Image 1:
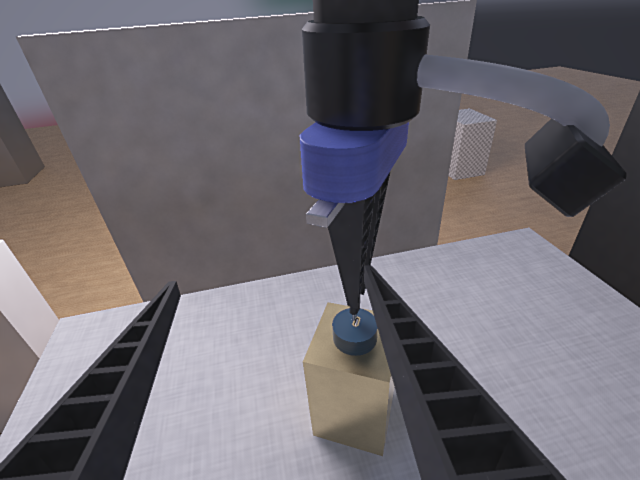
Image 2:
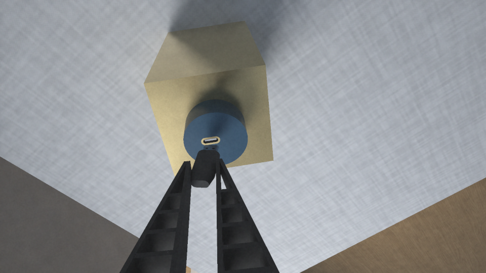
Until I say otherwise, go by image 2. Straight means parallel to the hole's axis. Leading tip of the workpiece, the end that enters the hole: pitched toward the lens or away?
Toward the lens
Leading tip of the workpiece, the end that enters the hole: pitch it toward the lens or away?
Away
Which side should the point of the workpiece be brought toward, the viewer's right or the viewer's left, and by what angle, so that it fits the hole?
The viewer's left, 11°
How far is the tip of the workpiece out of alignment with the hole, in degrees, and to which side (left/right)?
11 degrees, right
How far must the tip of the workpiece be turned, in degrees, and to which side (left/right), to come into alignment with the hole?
11 degrees, left
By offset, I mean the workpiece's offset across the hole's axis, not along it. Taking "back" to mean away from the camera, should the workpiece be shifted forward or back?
forward
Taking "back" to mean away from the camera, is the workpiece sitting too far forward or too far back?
too far back
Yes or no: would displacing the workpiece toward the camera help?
Yes
